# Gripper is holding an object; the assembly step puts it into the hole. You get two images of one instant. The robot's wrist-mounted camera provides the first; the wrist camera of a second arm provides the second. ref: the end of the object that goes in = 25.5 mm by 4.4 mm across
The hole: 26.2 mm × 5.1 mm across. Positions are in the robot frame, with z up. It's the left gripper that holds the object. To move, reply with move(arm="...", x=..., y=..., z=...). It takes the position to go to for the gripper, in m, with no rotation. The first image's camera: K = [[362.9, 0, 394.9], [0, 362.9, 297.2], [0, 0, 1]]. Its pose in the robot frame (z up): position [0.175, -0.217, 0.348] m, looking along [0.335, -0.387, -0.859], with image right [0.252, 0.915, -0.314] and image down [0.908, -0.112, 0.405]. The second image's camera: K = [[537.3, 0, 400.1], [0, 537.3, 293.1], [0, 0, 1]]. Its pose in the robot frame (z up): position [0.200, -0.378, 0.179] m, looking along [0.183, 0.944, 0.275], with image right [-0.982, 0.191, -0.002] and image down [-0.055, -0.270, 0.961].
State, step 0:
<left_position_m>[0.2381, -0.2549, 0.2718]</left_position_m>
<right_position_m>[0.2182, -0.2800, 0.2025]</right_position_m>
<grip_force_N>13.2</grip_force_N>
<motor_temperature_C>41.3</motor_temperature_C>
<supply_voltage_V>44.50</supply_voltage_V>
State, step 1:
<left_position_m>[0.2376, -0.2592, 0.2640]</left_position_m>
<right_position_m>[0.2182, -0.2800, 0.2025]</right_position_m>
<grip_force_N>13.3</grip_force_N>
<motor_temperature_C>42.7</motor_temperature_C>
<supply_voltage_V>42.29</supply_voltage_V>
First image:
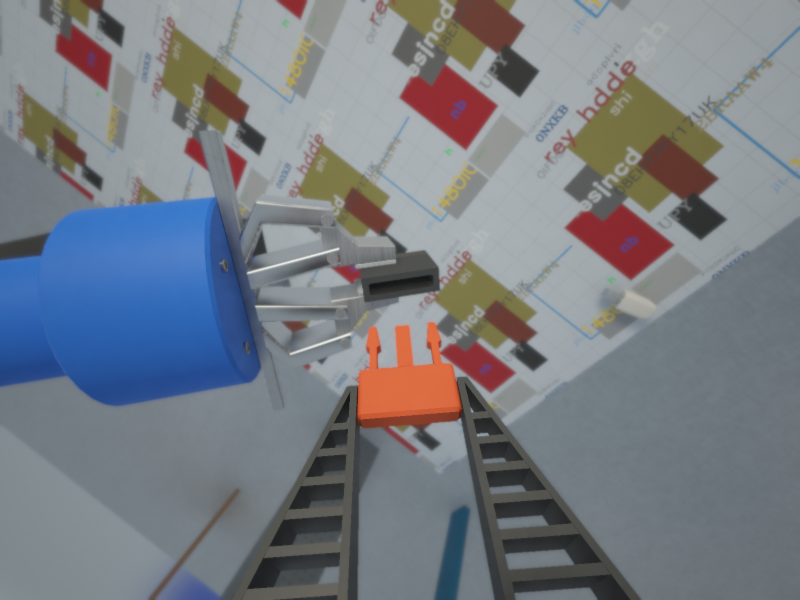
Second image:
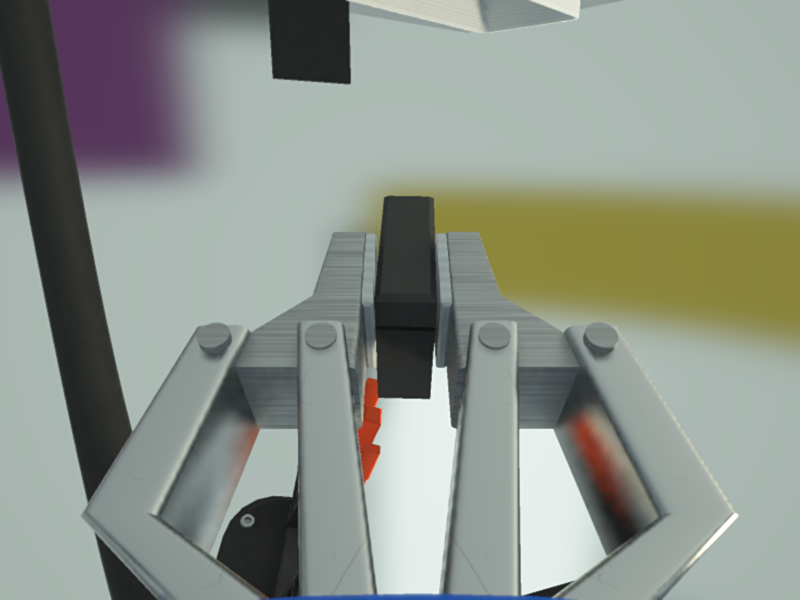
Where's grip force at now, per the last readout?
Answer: 13.3 N
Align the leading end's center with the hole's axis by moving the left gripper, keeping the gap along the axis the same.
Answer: move(arm="left", x=0.2308, y=-0.2545, z=0.2623)
